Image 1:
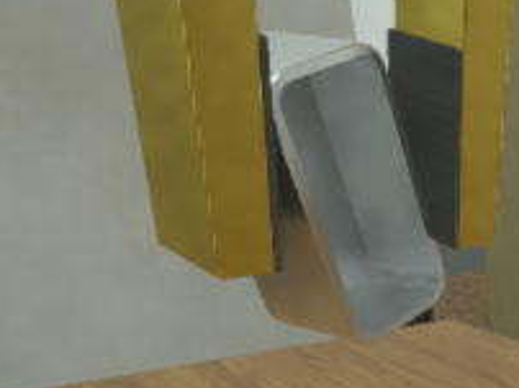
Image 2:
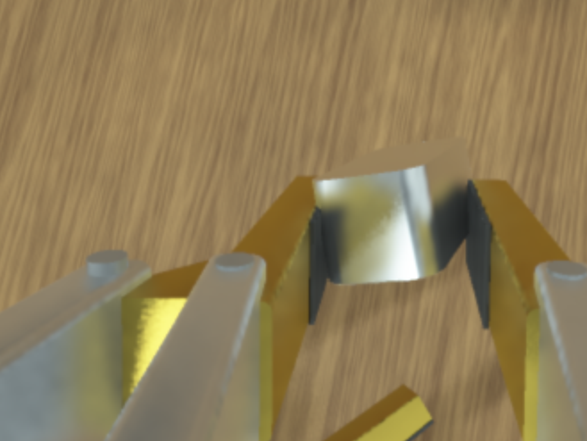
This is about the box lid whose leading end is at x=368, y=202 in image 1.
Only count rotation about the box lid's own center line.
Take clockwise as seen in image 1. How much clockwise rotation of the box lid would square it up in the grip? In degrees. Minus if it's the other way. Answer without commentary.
17
